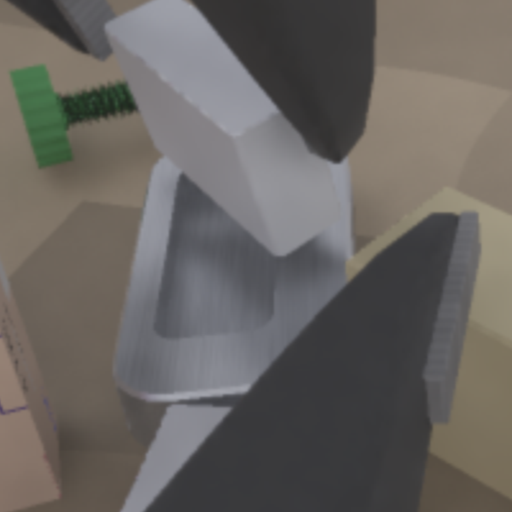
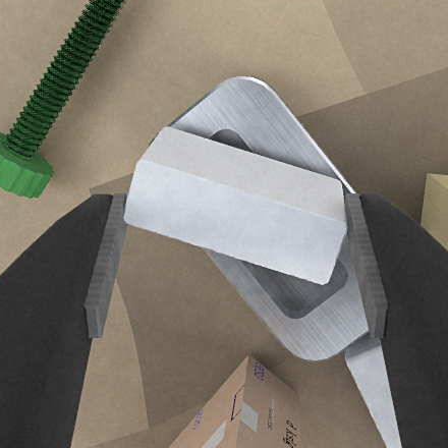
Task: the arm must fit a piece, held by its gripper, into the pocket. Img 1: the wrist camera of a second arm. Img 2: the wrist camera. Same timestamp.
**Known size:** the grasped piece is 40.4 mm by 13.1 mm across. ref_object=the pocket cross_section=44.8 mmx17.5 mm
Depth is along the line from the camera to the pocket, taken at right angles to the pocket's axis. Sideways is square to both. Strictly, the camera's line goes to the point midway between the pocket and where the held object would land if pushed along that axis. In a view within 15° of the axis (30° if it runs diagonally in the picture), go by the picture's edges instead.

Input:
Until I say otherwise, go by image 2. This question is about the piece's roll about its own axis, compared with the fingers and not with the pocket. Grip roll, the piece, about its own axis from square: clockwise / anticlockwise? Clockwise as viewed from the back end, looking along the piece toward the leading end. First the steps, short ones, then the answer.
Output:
Across its leading end, its midline runs from (155, 152) to (333, 208)
Square in the fingers, that would run from (152, 178) to (338, 183)
So it's rolled about 17° clockwise
=> clockwise
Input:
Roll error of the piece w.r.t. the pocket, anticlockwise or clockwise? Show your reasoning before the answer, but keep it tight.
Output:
Across its leading end, its midline runs from (155, 152) to (333, 208)
Matched to the pocket, that would run from (184, 109) to (302, 249)
So it's rolled about 34° anticlockwise
=> anticlockwise
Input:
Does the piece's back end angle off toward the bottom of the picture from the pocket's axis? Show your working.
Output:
Leading end at (244, 180)
20 mm back along its center line: (236, 211)
If it were straight, that would be at (238, 195)
The difference has a component of 16.7 px toward the bottom of the picture
At about 5.16 px/mm, that's 16.7 / 5.16 = 3.2 mm
Its back end leans asin(3.2 / 20) = 9° that way, so its leading end points toward the top of the picture
=> yes
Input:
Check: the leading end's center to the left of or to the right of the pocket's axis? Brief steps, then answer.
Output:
Leading end at (244, 180), pocket at (261, 225)
Gap along the axis ≈ 4.5 mm
Pushed straight in, it lands at (245, 177)
Its miss has a component of 15.7 px to the left
Scale that way ≈ 4.49 px/mm
Offset = 15.7 / 4.49 = 3.5 mm
=> left
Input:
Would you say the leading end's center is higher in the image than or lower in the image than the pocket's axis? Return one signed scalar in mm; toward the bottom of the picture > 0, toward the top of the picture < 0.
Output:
-10.6
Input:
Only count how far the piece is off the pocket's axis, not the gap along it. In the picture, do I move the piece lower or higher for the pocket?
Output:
Move it lower in the picture.
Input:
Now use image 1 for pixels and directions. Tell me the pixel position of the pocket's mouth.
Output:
(222, 241)
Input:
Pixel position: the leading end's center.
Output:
(246, 180)
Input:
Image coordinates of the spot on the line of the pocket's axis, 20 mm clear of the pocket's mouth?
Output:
(201, 141)
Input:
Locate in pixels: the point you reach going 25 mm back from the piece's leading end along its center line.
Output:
(202, 65)
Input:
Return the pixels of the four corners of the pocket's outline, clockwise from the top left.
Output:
(179, 166), (280, 158), (272, 328), (151, 341)
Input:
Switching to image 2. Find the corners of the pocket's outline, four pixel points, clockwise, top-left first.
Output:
(167, 171), (228, 122), (354, 278), (293, 325)
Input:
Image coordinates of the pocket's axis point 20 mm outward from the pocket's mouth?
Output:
(257, 244)
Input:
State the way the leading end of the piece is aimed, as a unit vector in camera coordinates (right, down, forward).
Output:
[0.09, -0.29, 0.95]
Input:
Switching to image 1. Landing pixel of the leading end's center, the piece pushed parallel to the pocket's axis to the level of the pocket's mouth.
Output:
(250, 200)
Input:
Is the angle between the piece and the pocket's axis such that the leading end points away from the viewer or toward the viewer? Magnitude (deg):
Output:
away, 5°
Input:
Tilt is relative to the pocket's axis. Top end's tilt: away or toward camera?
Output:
toward
